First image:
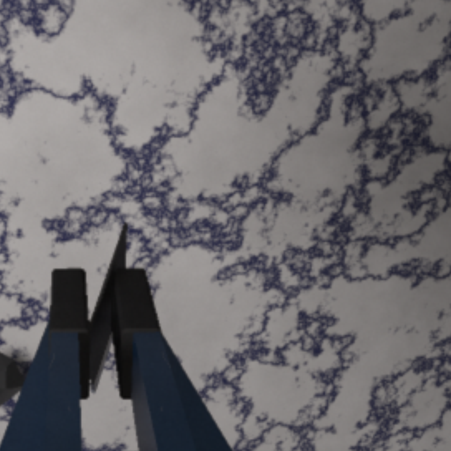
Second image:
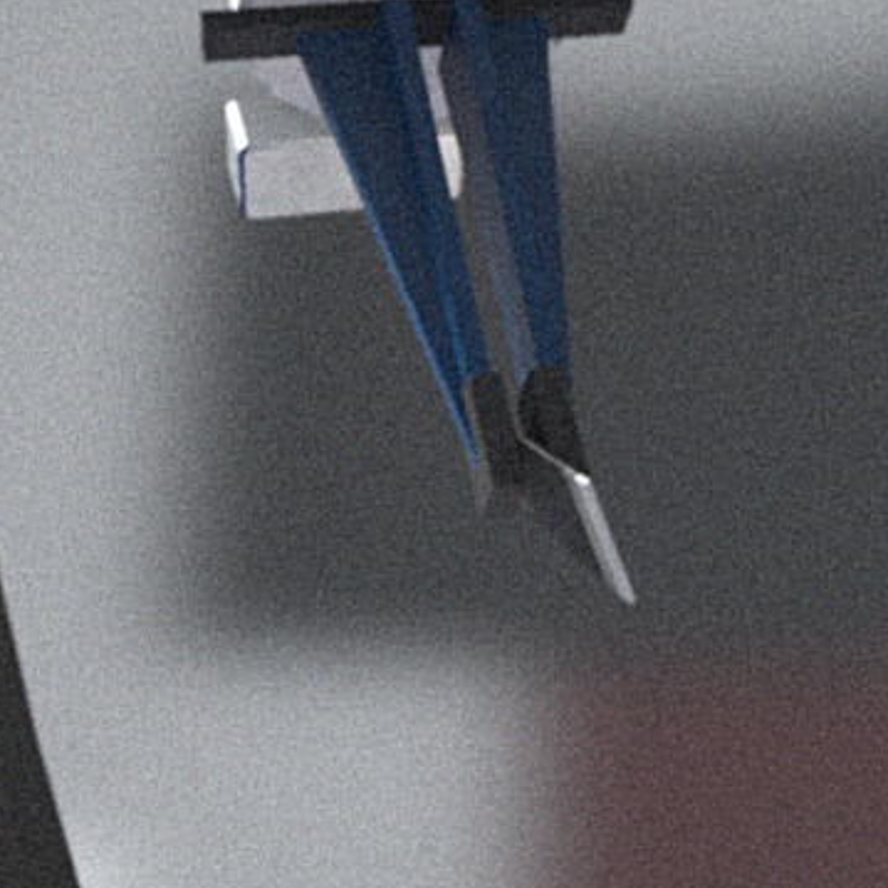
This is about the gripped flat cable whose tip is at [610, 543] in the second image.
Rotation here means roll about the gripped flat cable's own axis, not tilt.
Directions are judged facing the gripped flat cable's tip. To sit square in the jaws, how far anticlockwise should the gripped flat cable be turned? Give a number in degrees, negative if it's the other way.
-20
